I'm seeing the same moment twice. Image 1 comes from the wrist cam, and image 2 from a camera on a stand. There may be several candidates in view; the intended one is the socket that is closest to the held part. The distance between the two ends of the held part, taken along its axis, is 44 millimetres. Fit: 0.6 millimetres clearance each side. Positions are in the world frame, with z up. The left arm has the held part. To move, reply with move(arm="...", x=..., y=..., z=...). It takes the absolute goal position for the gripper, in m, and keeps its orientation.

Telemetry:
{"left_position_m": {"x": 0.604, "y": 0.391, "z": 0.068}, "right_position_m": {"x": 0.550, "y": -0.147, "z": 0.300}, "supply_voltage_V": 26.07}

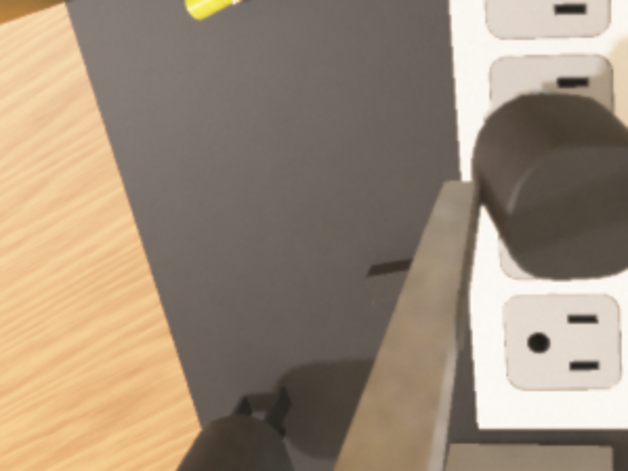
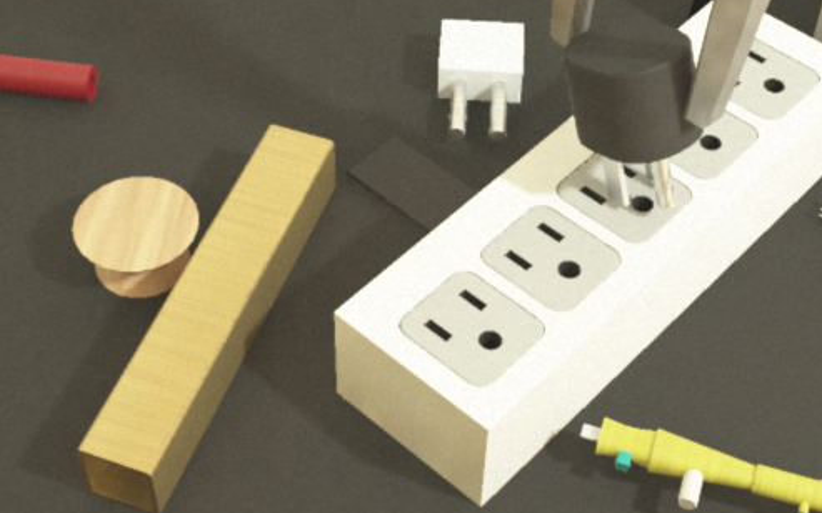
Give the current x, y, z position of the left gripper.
{"x": 0.604, "y": 0.391, "z": 0.068}
